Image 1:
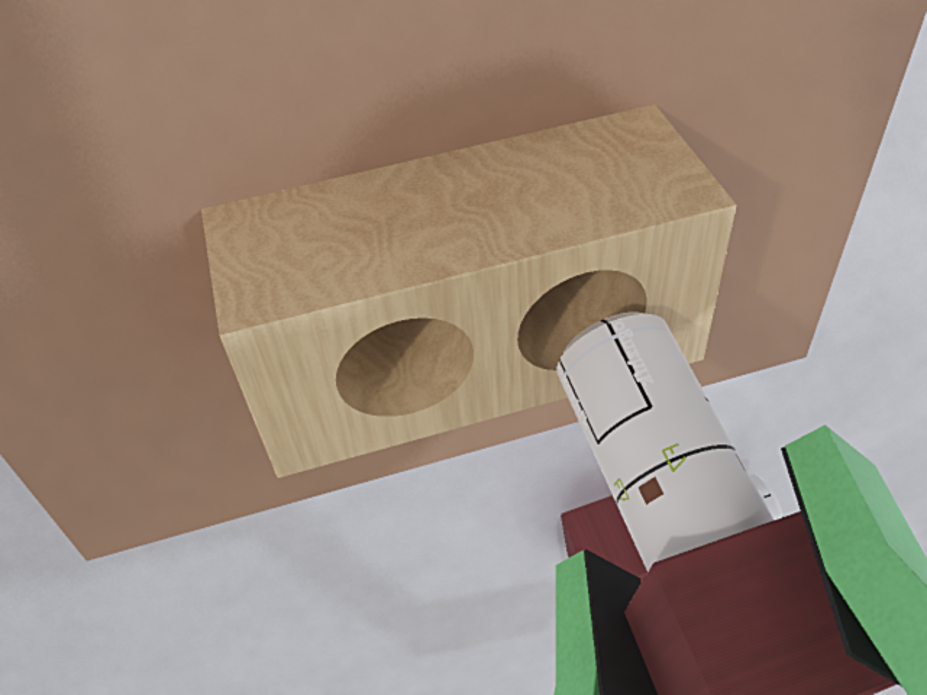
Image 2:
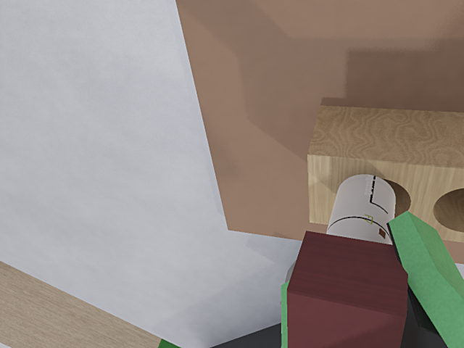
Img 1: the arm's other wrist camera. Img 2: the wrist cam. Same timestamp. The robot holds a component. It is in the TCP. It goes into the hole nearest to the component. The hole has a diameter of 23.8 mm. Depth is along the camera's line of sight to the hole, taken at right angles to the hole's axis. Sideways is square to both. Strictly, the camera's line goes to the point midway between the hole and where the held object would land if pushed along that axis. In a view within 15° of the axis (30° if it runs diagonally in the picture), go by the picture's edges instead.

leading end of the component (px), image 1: [607, 341]
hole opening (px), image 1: [582, 322]
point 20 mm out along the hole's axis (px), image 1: [629, 409]
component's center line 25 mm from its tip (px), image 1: [669, 465]
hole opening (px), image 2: [377, 200]
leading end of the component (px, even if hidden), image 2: [366, 195]
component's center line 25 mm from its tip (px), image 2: [358, 237]
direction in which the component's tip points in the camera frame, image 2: [0.34, -0.52, 0.78]
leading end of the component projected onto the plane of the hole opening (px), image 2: [366, 191]
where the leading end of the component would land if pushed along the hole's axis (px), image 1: [603, 333]
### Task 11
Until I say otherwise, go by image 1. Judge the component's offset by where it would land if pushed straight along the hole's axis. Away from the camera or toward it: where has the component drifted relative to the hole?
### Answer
Away from it
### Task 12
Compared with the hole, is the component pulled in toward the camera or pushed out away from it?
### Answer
Pushed out
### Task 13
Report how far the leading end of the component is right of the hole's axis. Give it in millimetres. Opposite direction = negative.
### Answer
+2
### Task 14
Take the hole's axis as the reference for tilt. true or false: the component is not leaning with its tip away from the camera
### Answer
true
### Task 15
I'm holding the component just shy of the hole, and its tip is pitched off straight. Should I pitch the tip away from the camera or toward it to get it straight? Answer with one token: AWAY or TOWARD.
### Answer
AWAY
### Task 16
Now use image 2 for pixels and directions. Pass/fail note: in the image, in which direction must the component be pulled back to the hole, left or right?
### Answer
Right
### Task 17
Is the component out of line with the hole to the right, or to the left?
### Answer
left
